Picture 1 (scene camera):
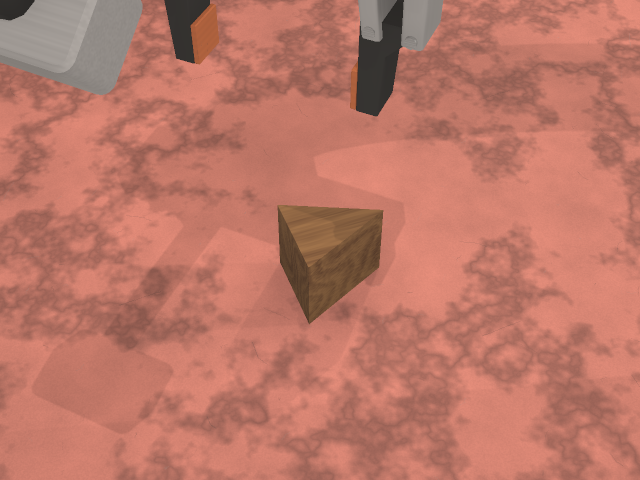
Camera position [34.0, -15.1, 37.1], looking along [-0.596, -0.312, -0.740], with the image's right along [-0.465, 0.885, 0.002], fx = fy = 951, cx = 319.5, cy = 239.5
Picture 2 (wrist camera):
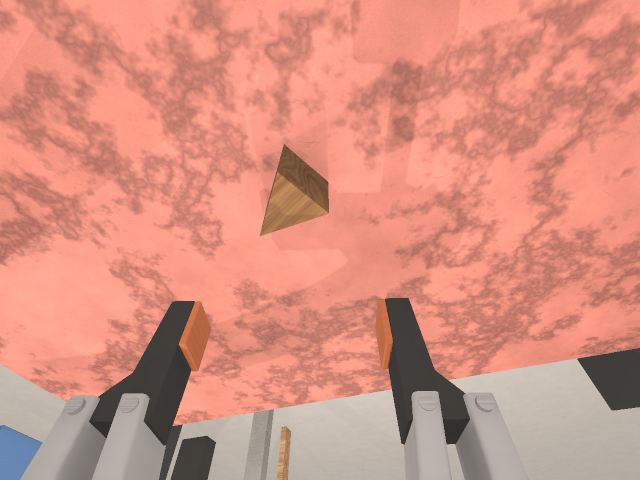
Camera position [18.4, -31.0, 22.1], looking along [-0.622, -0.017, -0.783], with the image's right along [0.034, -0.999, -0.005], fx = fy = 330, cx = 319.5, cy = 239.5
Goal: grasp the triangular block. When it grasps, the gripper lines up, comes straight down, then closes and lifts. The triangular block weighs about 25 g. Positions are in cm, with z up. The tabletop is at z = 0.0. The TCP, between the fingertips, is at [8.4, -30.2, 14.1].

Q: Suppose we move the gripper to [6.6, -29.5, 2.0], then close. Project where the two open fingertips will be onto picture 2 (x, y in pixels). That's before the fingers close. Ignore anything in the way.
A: [249, 193] and [341, 191]

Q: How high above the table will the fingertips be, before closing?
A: 2.0 cm

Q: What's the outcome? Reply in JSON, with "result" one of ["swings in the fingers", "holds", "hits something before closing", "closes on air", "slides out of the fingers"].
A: {"result": "holds"}

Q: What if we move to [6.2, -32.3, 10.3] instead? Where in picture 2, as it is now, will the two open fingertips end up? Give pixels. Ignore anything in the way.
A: [276, 284] and [401, 282]

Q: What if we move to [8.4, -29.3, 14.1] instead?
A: [184, 314] and [354, 312]

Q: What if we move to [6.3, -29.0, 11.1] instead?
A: [207, 293] and [338, 291]

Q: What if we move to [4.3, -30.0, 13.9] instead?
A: [220, 369] and [360, 368]

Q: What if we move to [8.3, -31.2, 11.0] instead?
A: [249, 263] and [390, 261]

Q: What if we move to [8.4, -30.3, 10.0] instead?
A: [233, 246] and [368, 243]

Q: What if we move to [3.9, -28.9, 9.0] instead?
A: [222, 294] and [332, 293]

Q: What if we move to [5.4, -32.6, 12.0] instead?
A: [280, 320] and [412, 319]
